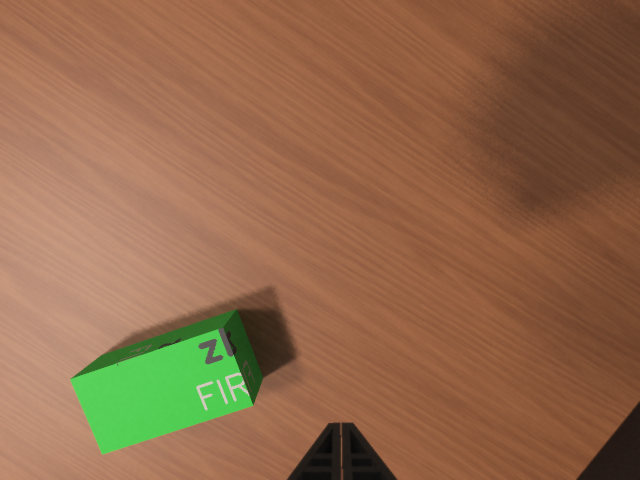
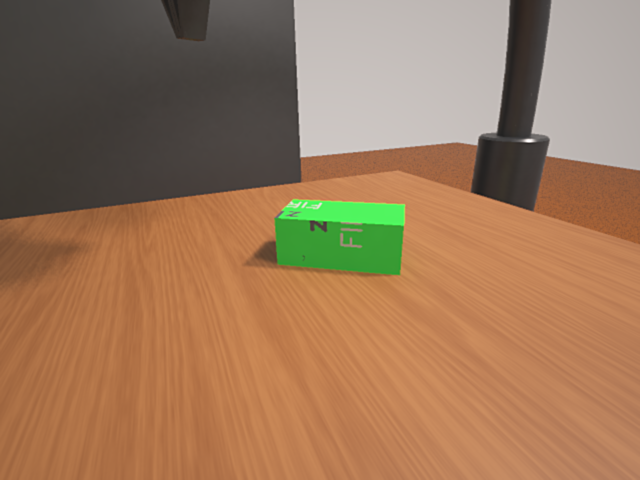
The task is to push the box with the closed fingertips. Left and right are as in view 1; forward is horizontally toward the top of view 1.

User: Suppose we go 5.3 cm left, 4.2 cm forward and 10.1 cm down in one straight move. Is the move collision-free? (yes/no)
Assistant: yes
